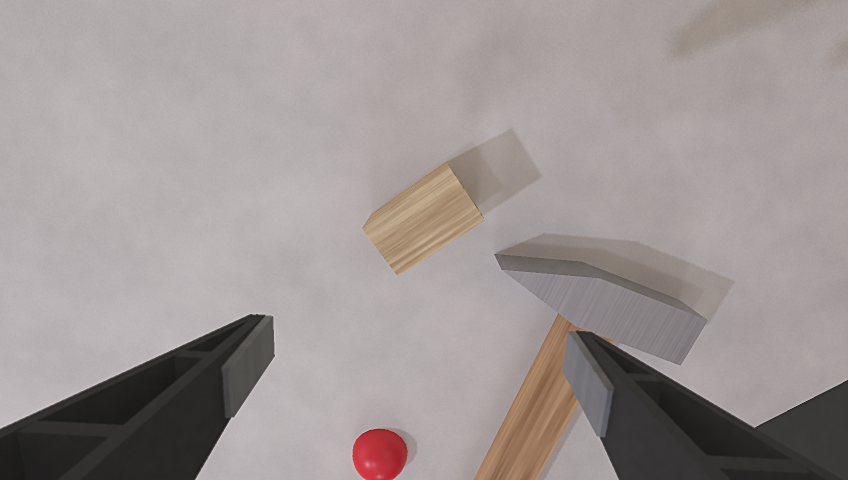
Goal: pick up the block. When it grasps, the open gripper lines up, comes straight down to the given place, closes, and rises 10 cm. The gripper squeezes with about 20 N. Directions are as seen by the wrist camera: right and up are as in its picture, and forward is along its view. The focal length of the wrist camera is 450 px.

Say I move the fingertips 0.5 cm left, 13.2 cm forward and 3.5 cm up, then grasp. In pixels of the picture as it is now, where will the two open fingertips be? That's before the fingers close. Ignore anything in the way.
[349, 213] and [475, 219]

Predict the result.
A finger hits the block on the way in.
